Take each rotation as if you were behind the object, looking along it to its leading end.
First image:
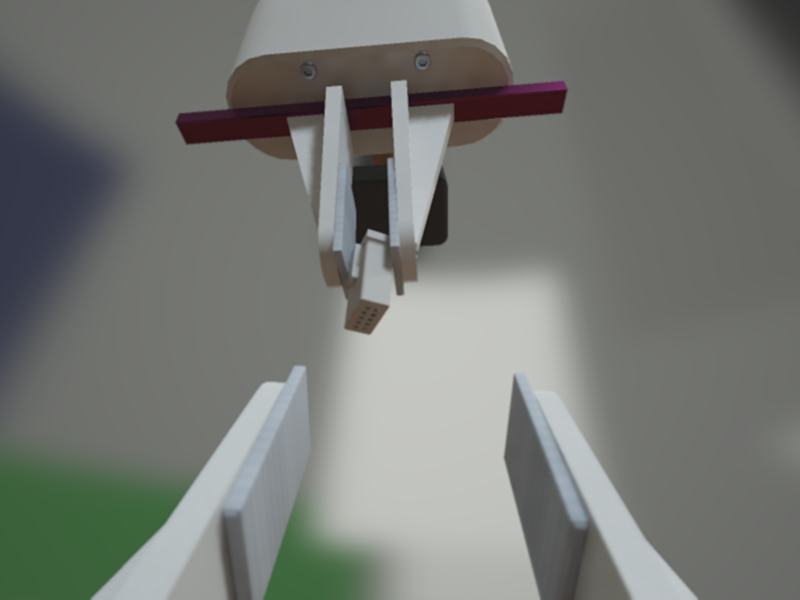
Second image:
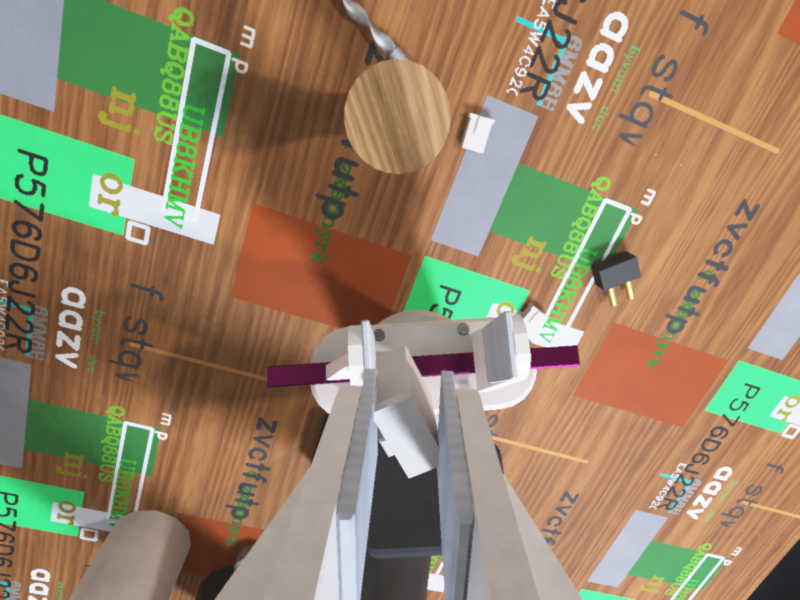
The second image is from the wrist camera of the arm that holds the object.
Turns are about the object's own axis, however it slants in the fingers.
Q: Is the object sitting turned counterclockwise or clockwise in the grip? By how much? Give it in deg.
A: Counterclockwise, 26°
